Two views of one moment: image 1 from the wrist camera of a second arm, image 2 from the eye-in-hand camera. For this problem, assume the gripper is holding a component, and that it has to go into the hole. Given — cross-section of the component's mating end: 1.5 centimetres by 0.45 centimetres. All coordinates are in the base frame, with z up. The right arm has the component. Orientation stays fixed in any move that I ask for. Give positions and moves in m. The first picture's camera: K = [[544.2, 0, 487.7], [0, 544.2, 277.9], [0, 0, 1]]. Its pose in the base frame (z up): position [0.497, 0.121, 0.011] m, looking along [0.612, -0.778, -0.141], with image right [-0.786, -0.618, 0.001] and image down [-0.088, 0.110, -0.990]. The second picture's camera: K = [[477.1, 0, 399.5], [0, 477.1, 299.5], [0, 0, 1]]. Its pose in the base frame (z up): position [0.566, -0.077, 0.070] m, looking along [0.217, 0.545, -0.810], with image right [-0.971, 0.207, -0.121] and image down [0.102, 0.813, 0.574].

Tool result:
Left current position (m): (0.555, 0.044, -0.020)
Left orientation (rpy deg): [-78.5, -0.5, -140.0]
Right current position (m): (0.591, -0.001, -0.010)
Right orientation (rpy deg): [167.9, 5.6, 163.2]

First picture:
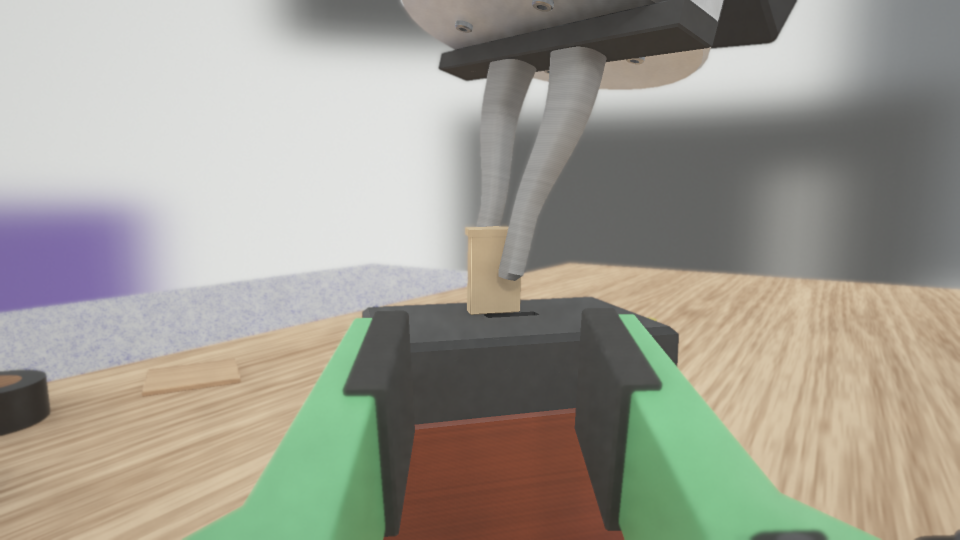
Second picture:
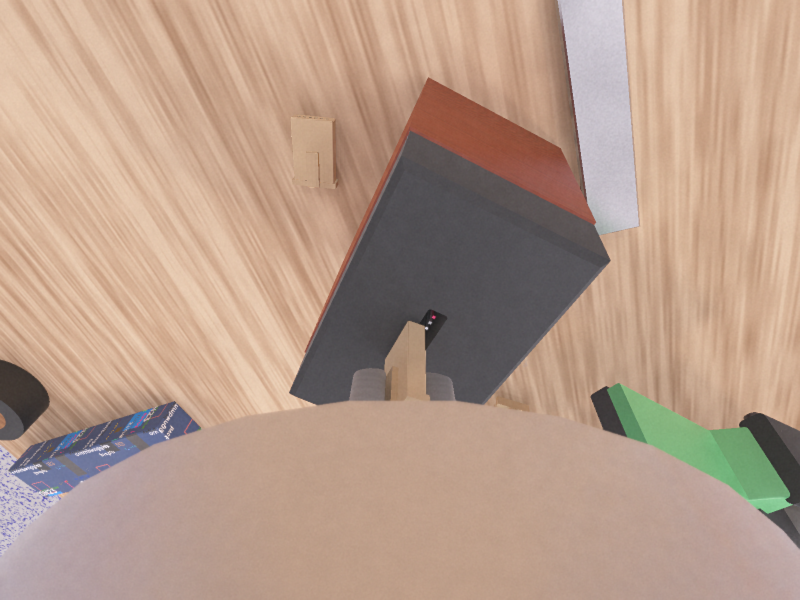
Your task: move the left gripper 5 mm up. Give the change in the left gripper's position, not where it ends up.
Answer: (0.000, 0.000, 0.005)
